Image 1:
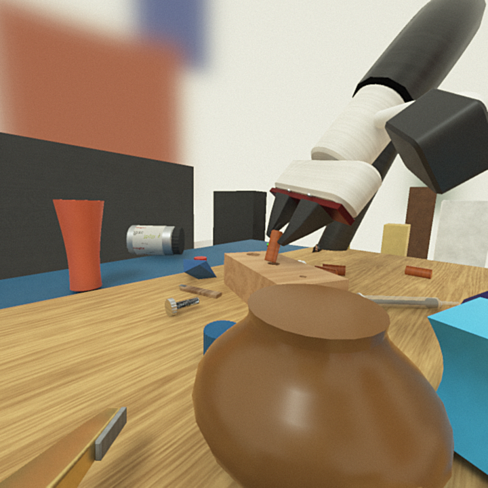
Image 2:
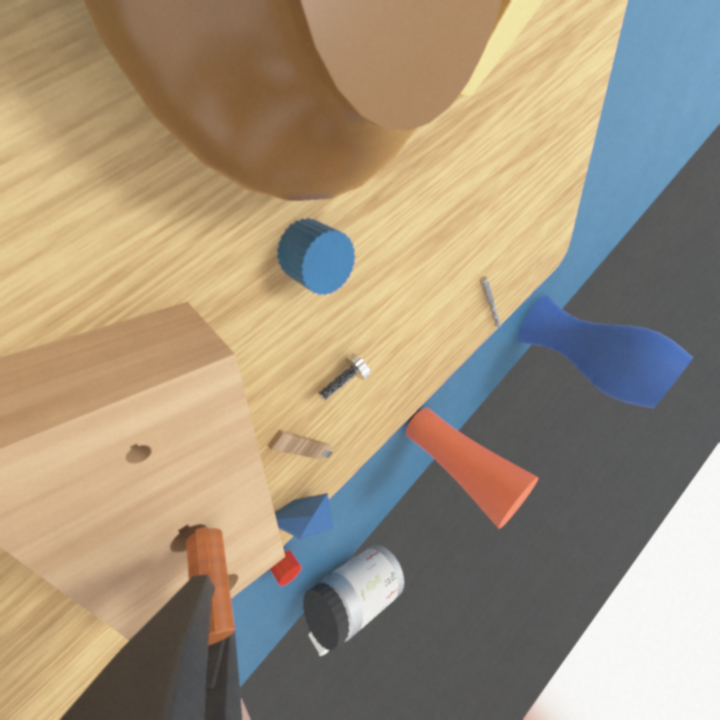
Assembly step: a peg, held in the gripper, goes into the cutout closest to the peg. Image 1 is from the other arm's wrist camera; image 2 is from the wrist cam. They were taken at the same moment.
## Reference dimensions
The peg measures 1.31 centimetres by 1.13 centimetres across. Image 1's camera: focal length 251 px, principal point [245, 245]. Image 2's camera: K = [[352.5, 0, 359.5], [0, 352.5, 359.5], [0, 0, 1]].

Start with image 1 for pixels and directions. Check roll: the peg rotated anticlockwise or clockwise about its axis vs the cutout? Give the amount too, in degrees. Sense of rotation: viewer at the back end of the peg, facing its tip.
clockwise, 2 deg
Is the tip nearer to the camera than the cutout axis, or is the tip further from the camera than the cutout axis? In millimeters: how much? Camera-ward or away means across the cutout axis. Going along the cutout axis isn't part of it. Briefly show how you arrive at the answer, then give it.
Image 1: tip at [269, 261], cutout at [273, 263]
Image 2: tip at [204, 535], cutout at [189, 538]
Let g be the gap along the axis, d the offset away from image 1's camera, and s the offset to the right in image 1
s ≈ -3.7 mm
In image 1 it looks 1.8 mm out along the axis: 0.97 g + 0.23 d = 1.8
In image 2 it looks 4.2 mm across the axis (right is positive): -0.46 d - 0.89 s = 4.2
Solving: g = 2.3 mm, d = -2.0 mm
Final answer: nearer, 2.0 mm
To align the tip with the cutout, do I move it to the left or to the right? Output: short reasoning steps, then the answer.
Tip at [269, 261], cutout at [273, 263]
Gap along the axis ≈ 2.4 mm
Pushed straight in, it lands at [269, 263]
Its miss has a component of 3.9 px to the left
Scale that way ≈ 1.05 px/mm
Offset = 3.9 / 1.05 = 3.7 mm
Final answer: right
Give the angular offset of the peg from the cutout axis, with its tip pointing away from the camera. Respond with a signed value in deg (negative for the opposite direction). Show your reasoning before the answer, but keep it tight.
If it were straight, the peg would be seen about 77° from end-on
It's seen about 93° from end-on
Its back end leans 93 - 77 = 16° further from the camera, so its tip points nearer to the camera
Final answer: -16
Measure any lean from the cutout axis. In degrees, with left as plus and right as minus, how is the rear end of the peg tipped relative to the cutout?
-12°
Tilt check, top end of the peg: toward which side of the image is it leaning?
Right
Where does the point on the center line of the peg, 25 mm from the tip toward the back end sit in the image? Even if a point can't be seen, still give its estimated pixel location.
[276, 236]
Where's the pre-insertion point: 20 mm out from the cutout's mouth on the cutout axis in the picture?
[274, 242]
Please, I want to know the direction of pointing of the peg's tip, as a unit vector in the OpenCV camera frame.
[-0.26, 0.96, -0.09]
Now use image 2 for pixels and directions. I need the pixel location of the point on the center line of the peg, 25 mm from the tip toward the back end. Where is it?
[212, 621]
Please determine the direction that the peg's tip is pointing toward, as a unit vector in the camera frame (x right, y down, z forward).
[-0.37, -0.69, 0.63]
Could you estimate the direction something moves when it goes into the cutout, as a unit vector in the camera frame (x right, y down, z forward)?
[-0.65, -0.49, 0.58]
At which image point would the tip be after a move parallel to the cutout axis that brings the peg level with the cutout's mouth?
[201, 530]
